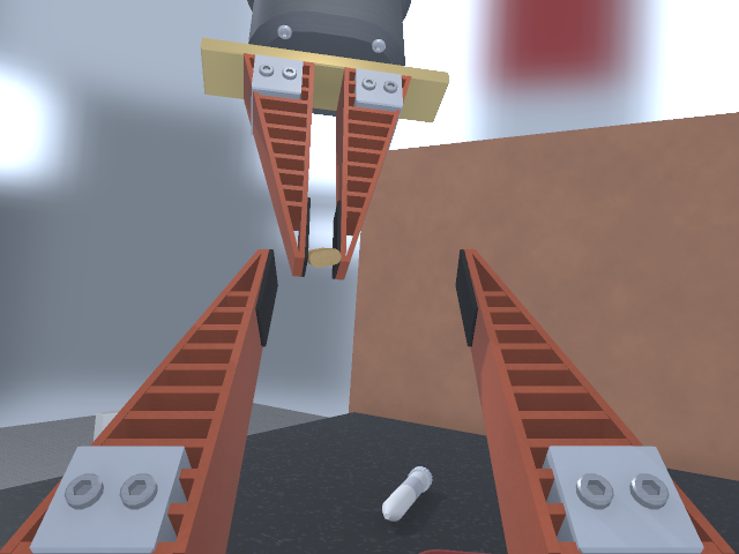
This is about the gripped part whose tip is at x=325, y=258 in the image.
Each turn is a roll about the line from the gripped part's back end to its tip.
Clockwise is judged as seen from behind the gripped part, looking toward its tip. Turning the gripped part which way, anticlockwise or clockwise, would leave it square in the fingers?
Anticlockwise
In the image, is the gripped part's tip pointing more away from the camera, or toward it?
Toward
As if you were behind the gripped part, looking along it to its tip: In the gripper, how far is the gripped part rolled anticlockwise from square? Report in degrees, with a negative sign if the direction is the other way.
-16
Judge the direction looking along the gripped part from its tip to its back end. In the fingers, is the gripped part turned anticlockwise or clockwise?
Anticlockwise
